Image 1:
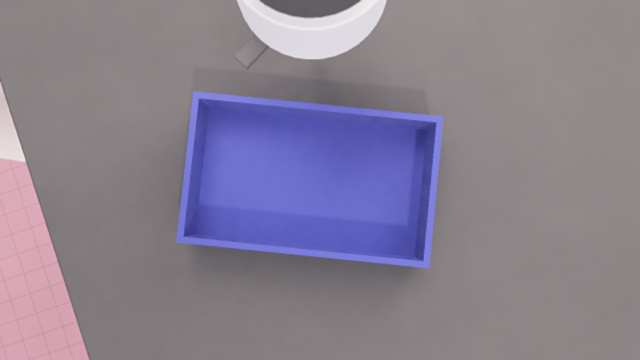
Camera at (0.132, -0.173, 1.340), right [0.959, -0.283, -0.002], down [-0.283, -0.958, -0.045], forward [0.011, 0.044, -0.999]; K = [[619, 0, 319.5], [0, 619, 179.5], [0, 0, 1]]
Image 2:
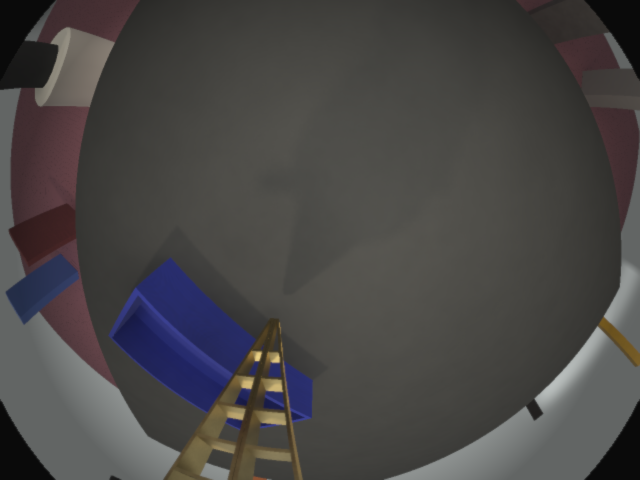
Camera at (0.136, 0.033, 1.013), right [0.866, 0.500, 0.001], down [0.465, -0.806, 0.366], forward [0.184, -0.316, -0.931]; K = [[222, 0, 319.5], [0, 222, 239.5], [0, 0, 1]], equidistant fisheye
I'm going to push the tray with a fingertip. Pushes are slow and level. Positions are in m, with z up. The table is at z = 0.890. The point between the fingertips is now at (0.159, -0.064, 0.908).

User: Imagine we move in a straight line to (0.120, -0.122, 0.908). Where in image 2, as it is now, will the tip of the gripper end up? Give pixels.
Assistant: (201, 342)

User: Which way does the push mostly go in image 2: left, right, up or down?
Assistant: left

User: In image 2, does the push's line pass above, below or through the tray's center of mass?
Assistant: Above it

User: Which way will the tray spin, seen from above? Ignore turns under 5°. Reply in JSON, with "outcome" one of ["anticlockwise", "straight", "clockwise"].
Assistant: {"outcome": "anticlockwise"}
